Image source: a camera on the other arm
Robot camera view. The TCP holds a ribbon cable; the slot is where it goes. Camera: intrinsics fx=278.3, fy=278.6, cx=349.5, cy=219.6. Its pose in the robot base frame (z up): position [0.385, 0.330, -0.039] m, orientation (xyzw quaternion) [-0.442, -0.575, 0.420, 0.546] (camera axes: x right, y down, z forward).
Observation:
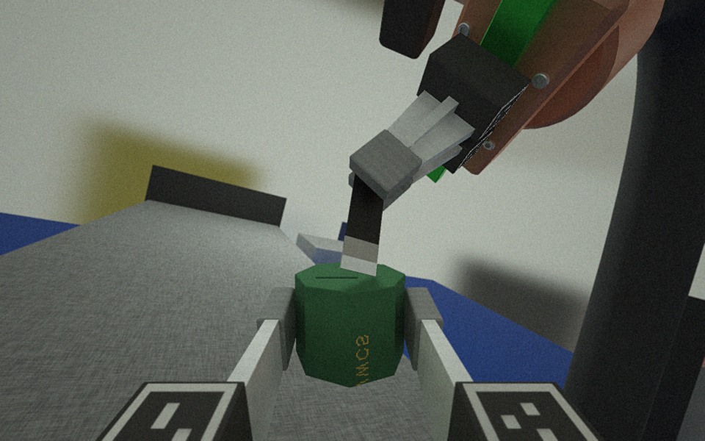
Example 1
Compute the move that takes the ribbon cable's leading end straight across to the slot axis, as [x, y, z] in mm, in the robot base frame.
[-1.3, -6.3, -1.6]

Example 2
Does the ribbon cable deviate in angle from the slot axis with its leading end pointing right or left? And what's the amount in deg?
8° left

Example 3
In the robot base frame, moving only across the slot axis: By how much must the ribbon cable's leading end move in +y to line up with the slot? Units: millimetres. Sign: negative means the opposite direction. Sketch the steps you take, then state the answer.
Move right ≈ -6.5 mm, along [-0.02, 0.97, 0.26]
Move away from the camera ≈ 1.5 mm, along [-1.00, -0.03, 0.02]
y: -6.5 × 0.97 + 1.5 × -0.03 = -6.4 mm
Answer: -6.4

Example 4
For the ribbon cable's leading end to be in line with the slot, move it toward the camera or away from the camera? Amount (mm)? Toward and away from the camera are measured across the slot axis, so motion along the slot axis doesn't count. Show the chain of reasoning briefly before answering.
Leading end at [358, 272], slot at [336, 277]
Gap along the axis ≈ 2.1 mm
Pushed straight in, it lands at [358, 279]
Its miss has a component of 1.4 px toward the camera
Scale that way ≈ 0.96 px/mm
Offset = 1.4 / 0.96 = 1.5 mm
Answer: 1.5 mm away

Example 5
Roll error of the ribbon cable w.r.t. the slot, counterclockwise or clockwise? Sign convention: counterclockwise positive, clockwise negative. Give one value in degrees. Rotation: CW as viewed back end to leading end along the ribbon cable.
24

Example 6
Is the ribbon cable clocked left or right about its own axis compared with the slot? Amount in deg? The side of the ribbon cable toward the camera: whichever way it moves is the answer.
24° right

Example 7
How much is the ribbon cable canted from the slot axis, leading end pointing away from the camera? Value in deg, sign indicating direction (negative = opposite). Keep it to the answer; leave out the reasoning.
-26

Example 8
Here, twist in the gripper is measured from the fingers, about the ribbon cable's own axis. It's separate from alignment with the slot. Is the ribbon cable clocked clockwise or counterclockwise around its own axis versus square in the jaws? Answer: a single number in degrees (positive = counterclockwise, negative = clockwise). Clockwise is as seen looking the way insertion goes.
24

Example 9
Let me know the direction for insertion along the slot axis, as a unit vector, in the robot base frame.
[-0.03, 0.26, -0.97]
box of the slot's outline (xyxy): [315, 277, 357, 278]
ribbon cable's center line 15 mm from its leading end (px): [364, 225]
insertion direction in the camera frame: [0.00, 1.00, 0.08]
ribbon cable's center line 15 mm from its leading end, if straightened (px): [358, 222]
